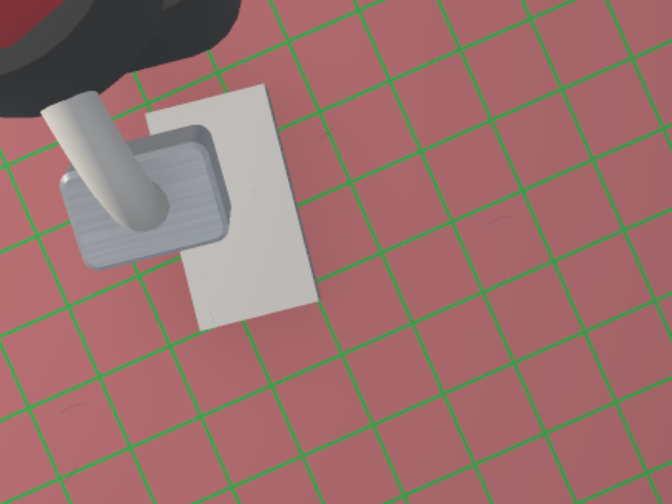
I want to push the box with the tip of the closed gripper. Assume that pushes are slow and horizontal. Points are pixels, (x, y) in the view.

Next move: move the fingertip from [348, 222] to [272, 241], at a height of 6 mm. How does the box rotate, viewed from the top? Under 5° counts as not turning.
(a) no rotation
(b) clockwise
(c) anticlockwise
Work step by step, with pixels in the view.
In the view, it goes mostly left.
The center of mass is at [235, 207].
The push's line passes below the center of mass.
Pushing left, below the center of mass, turns it clockwise.
Answer: b
